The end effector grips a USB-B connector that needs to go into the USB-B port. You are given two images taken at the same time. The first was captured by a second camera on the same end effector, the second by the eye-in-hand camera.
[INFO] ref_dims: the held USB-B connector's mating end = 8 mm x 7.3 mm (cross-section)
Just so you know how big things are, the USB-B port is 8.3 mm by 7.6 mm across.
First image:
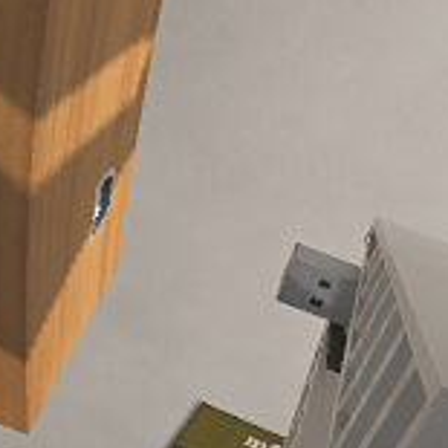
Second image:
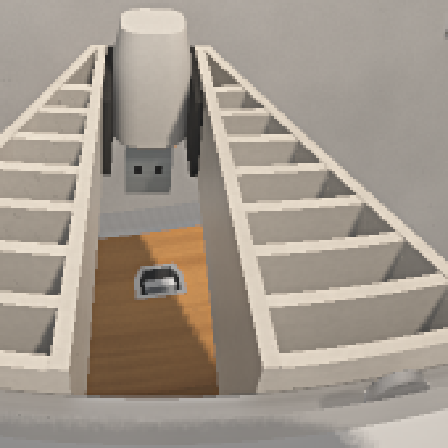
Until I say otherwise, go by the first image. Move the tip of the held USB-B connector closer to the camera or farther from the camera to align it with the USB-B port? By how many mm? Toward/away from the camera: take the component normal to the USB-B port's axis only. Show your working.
The first image: leading end at [287, 267], USB-B port at [102, 201]
The second image: leading end at [147, 182], USB-B port at [159, 280]
Let g be the gap along the axis, d the offset away from the first image's camera, and s the offset downward in the first image
s ≈ 1.9 mm
In the first image it looks 29.1 mm out along the axis: 0.97 g + 0.23 d = 29.1
In the second image it looks 0.0 mm across the axis (right is positive): 0.55 d + 0.84 s = 0.0
Solving: g = 30.7 mm, d = -2.9 mm
Answer: 2.9 mm farther
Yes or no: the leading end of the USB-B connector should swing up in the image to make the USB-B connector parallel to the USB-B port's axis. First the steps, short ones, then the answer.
Leading end at [287, 267]
10 mm back along its center line: [348, 290]
If it were straight, that would be at [351, 283]
The difference has a component of 8.1 px down in the image
At about 6.46 px/mm, that's 8.1 / 6.46 = 1.3 mm
Its rear end leans asin(1.3 / 10) = 7° that way, so its leading end points up in the image
Answer: no
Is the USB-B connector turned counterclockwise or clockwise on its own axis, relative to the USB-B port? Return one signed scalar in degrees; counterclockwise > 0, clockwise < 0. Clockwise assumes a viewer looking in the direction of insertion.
-5
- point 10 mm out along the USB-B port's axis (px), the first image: [162, 219]
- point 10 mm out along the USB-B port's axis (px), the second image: [155, 248]
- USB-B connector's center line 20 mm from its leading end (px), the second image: [150, 91]
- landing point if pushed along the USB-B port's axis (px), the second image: [160, 292]
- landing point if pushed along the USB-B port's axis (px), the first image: [95, 212]
